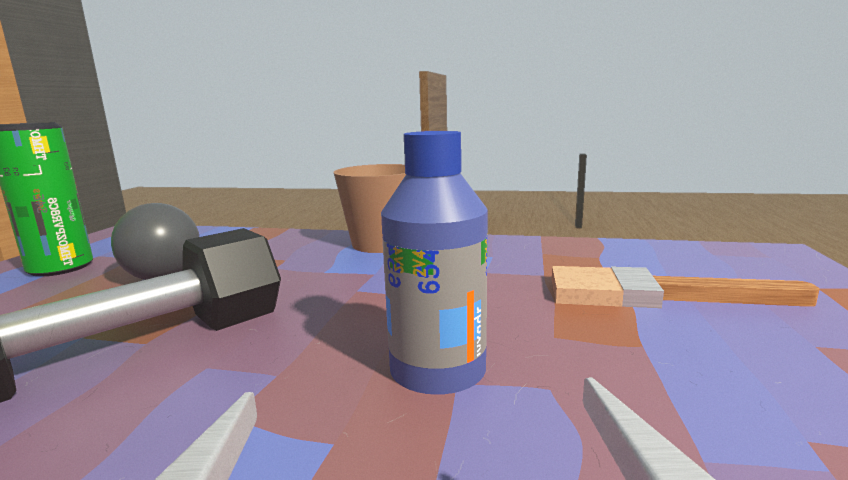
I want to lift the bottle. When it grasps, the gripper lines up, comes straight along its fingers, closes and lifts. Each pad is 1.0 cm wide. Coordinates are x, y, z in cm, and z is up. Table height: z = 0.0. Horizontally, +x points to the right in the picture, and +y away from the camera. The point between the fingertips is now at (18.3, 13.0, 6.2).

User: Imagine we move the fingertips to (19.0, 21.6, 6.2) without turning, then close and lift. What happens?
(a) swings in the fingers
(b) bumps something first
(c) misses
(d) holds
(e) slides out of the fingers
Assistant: c

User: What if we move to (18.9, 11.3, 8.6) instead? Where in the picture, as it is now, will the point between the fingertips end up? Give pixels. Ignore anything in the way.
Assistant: (444, 351)

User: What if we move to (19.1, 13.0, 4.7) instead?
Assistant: (451, 442)

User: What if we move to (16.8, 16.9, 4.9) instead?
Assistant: (383, 366)
